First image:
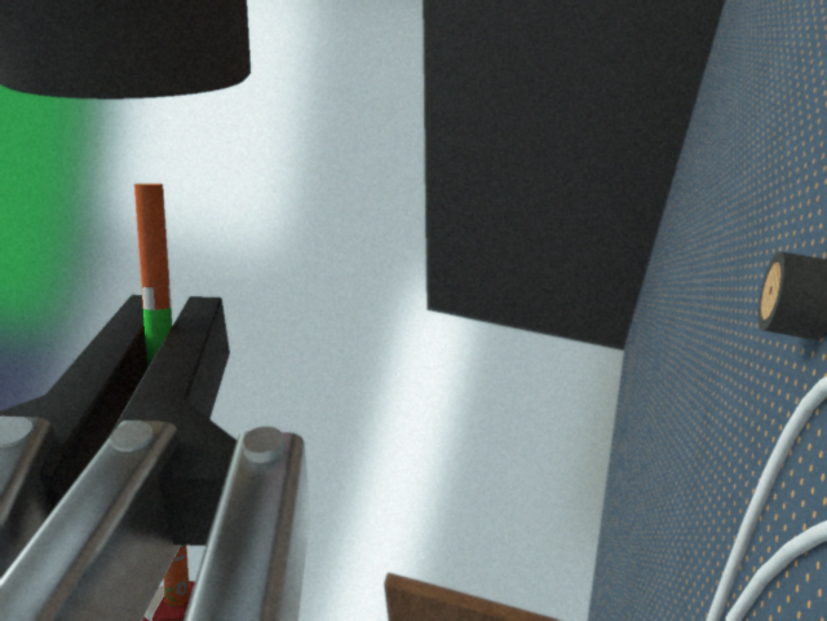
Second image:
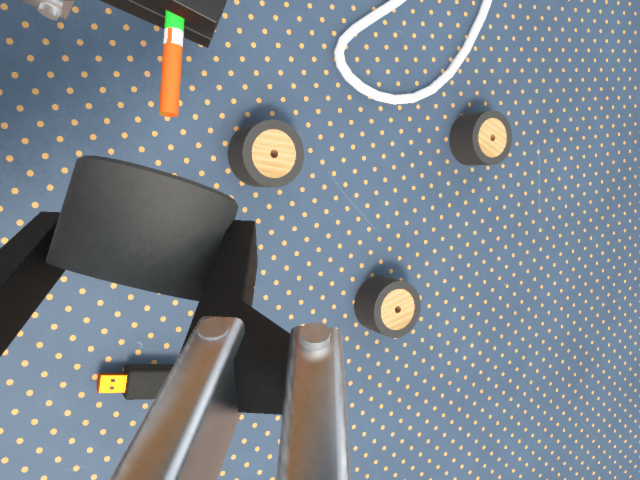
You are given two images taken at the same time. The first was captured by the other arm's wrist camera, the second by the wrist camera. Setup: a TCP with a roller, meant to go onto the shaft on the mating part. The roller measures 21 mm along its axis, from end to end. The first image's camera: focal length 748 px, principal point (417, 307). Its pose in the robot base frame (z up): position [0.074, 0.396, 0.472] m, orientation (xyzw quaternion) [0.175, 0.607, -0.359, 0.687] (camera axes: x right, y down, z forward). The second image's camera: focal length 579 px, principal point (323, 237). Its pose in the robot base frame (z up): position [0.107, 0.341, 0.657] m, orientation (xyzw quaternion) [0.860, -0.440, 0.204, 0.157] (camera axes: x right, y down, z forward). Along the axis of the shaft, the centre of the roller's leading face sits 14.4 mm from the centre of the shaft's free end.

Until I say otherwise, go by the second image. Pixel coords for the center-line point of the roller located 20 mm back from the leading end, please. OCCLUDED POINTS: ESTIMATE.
(134, 276)
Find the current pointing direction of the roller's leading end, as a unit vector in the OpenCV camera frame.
[0.25, -0.96, 0.10]
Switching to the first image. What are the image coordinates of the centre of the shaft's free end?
(148, 184)
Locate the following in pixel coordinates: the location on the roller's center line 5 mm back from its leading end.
(124, 38)
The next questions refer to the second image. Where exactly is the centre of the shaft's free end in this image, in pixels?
(168, 114)
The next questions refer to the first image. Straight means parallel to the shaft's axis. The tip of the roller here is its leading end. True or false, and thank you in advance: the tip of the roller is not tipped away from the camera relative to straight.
False
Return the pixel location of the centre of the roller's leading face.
(129, 77)
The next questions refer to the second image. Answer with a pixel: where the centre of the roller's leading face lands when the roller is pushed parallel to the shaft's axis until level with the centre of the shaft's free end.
(166, 112)
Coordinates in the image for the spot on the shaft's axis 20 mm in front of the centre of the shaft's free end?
(162, 209)
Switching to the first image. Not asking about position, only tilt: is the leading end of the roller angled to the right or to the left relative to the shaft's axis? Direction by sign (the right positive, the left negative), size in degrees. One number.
3.0
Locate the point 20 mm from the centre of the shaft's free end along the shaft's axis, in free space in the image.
(138, 34)
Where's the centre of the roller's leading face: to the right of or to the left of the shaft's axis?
Left
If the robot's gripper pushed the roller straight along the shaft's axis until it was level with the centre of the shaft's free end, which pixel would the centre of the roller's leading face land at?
(136, 184)
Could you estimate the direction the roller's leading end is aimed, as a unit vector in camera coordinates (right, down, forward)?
[-0.04, 0.90, 0.44]
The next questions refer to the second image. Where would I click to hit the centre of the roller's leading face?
(161, 181)
